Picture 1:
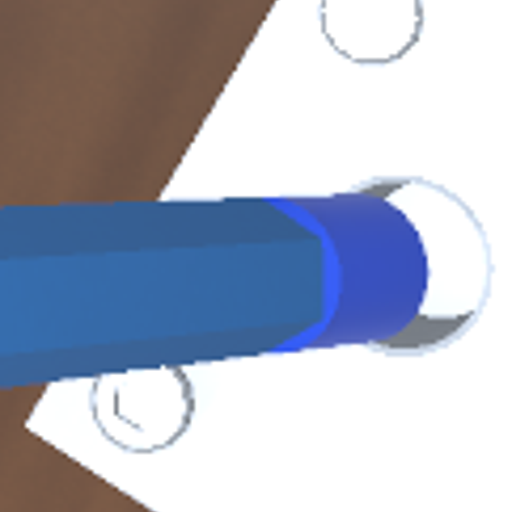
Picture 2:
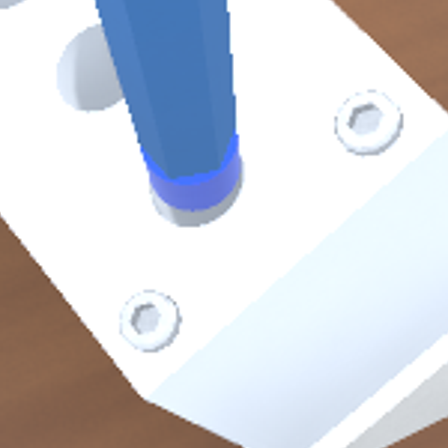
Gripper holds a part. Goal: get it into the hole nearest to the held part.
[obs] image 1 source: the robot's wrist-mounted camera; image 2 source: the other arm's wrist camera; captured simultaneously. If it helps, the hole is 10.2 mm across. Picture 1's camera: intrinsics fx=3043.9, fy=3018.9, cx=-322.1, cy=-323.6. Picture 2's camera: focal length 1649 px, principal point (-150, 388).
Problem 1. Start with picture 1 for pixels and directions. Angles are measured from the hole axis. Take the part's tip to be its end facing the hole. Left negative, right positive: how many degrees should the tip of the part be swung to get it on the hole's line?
-21°
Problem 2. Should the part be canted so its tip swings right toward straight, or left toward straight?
Left
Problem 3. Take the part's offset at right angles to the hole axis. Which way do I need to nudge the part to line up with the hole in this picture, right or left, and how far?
Right, 2 mm
